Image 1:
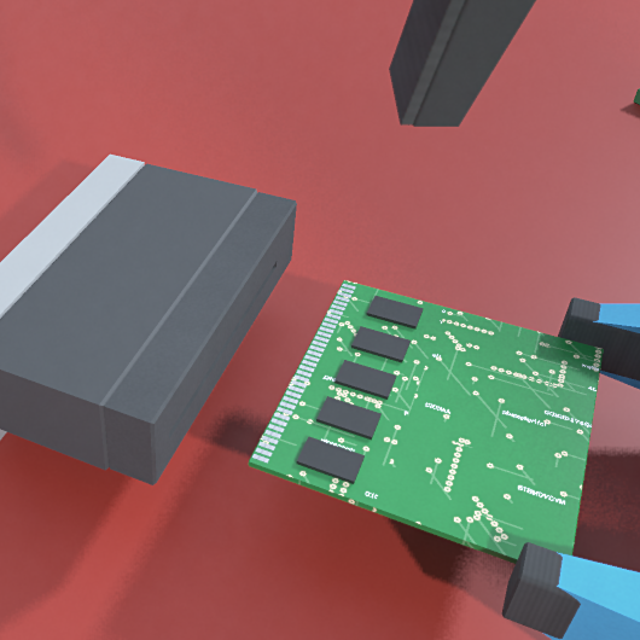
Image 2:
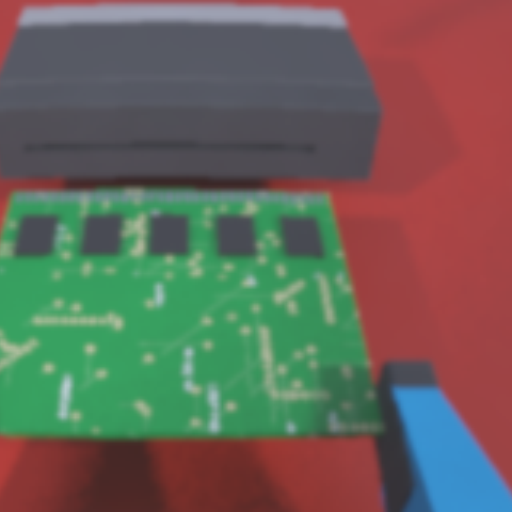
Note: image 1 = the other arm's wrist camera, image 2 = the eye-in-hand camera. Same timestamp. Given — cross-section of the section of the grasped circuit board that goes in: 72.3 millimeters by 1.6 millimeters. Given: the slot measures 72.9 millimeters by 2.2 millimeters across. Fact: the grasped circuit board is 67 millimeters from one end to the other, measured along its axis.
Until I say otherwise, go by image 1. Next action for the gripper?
It's lined up and straight, so push it straight in.
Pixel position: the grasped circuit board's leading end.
(301, 362)
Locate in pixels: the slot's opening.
(228, 340)
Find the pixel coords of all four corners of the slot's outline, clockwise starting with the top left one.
(275, 262), (275, 268), (171, 436), (170, 430)
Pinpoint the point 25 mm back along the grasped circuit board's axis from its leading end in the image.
(399, 393)
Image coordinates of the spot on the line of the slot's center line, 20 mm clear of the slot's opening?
(301, 362)
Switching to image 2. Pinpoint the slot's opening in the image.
(170, 146)
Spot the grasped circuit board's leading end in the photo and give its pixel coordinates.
(170, 193)
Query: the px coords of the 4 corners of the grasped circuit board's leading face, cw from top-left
(18, 191), (321, 193), (320, 198), (19, 197)
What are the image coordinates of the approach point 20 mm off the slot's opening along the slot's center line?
(169, 193)
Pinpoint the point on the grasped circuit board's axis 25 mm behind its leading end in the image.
(169, 265)
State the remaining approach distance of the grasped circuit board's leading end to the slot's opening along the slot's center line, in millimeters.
20 mm
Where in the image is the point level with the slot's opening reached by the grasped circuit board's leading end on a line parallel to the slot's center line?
(170, 147)
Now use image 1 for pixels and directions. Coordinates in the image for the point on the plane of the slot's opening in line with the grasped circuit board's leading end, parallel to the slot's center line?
(228, 340)
